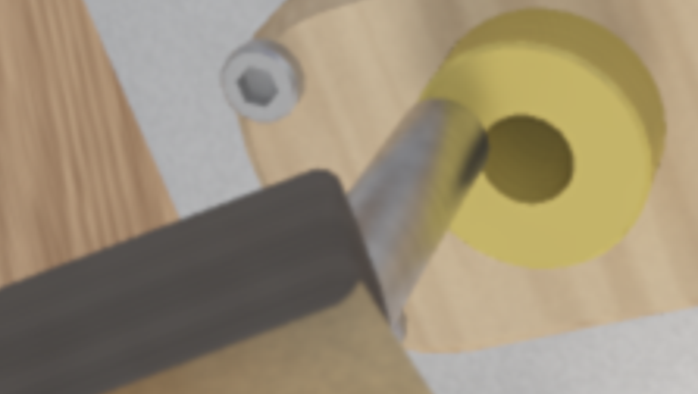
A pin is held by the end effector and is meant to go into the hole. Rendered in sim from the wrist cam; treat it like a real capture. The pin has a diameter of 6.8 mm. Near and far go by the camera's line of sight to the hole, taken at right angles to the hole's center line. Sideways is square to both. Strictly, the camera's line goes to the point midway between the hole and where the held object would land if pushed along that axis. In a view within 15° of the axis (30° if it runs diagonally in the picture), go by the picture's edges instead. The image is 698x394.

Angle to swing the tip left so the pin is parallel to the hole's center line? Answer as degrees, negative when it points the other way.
0
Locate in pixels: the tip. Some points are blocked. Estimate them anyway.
(442, 142)
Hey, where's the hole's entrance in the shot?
(526, 159)
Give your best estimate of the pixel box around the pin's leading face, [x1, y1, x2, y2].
[397, 98, 489, 185]
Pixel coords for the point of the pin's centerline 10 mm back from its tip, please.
(402, 204)
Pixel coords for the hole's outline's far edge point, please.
(504, 196)
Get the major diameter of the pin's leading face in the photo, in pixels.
96
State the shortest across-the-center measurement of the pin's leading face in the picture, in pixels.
83
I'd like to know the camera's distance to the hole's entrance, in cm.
11.9 cm
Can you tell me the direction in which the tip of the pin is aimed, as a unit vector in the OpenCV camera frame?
[0.31, -0.29, 0.91]
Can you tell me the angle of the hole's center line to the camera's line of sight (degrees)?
28
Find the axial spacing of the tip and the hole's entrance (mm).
2
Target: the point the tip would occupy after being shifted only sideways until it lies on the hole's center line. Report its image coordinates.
(519, 171)
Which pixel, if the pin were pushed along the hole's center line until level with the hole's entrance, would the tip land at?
(450, 130)
